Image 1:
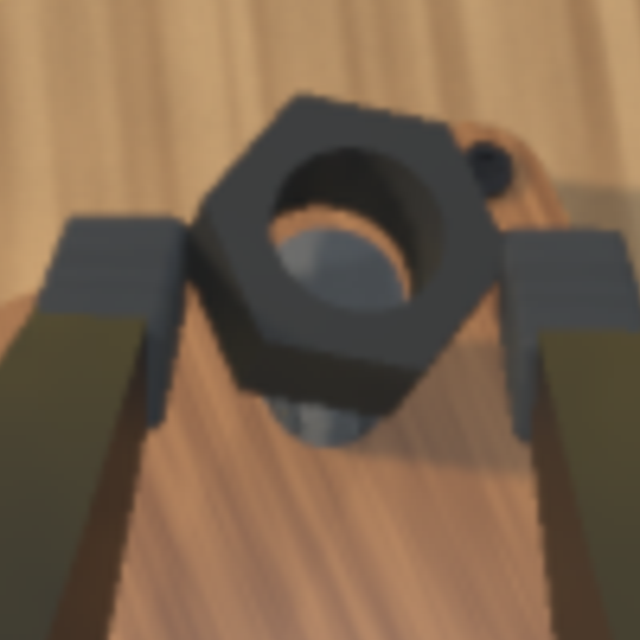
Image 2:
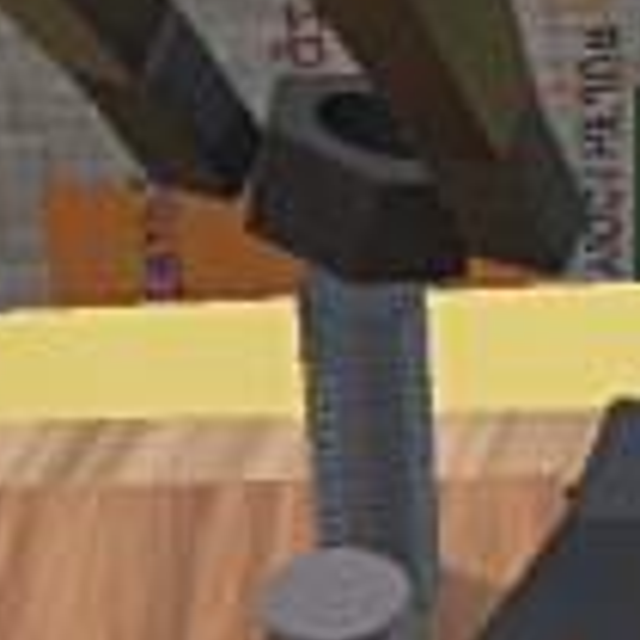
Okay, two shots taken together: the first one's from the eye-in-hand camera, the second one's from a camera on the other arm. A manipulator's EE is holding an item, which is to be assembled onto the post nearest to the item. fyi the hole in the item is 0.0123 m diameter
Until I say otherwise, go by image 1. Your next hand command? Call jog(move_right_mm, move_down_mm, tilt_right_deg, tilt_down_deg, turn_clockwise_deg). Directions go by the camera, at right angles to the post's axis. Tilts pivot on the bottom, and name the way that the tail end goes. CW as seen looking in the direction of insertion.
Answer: jog(0.0, 0.0, -12, 11, 0)
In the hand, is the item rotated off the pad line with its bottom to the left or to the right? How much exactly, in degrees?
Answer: Left, 12°
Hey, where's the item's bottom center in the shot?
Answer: (327, 285)
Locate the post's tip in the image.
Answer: (327, 300)
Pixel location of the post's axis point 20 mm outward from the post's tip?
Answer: (327, 237)
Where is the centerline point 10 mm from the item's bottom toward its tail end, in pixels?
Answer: (358, 229)
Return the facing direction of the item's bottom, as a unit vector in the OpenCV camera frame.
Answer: [-0.21, 0.42, 0.88]
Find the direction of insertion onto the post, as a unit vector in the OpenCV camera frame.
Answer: [0.00, 0.25, 0.97]
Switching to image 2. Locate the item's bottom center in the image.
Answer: (357, 228)
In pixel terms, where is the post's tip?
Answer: (360, 279)
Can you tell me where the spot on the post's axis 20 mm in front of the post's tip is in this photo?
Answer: (347, 80)
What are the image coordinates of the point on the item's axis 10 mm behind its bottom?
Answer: (383, 127)
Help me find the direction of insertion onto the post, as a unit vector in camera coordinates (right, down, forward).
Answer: [-0.06, 0.82, 0.57]
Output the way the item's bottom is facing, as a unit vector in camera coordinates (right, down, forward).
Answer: [-0.31, 0.84, 0.43]
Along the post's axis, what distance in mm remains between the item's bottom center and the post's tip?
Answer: 5.3 mm
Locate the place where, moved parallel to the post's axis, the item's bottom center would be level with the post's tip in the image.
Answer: (360, 279)
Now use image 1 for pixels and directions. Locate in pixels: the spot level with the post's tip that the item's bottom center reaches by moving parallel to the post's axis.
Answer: (327, 300)
